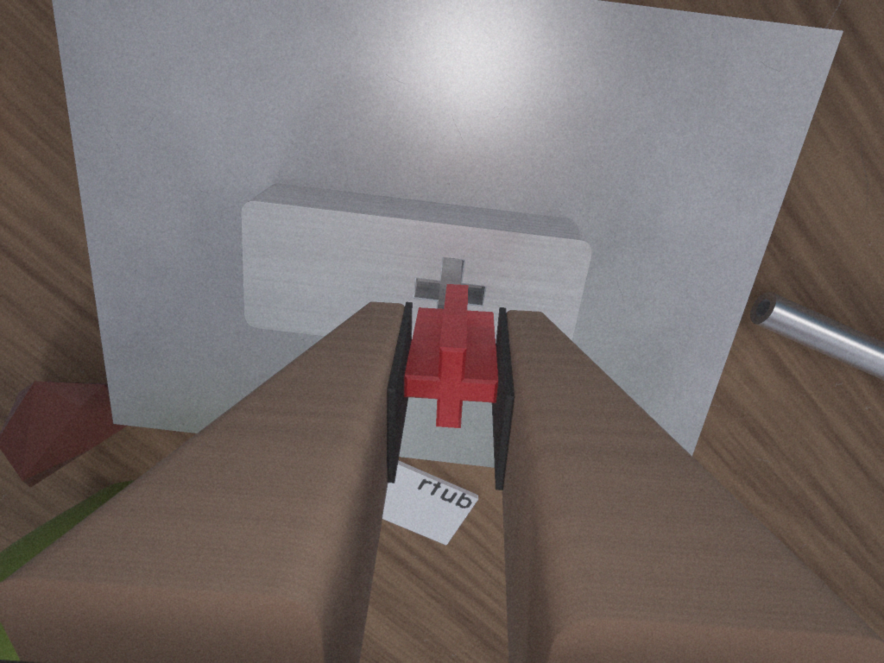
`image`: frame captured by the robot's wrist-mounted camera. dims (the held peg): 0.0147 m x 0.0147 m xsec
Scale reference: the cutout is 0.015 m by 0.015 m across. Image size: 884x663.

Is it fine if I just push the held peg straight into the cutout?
Not yet. Twist the held peg 4 deg clockwise, as seen from its rear end. Move the held peg 1.6 mm left and 0.5 mm closer to the camera. Then guide it straight in.
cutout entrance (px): (449, 292)
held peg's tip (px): (455, 318)
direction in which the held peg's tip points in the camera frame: [0.05, -0.44, 0.90]
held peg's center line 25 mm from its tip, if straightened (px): (452, 380)
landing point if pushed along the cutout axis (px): (456, 294)
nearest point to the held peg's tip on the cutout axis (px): (447, 315)
